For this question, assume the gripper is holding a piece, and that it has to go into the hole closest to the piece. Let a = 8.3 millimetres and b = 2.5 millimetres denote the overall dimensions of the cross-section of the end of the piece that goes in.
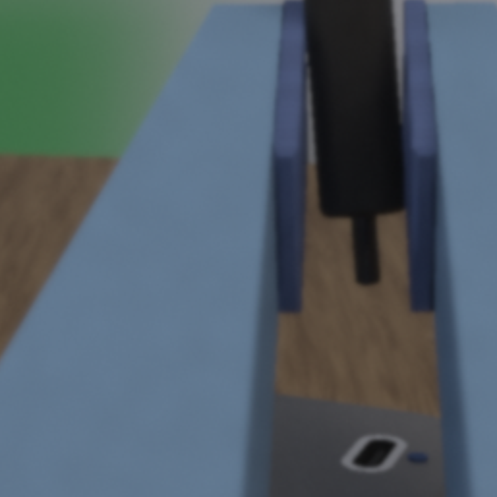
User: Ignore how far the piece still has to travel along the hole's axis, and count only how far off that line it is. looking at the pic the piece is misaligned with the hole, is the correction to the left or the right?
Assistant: to the right
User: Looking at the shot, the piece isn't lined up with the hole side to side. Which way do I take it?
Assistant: Right
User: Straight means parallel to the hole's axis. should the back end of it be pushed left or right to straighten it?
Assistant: right
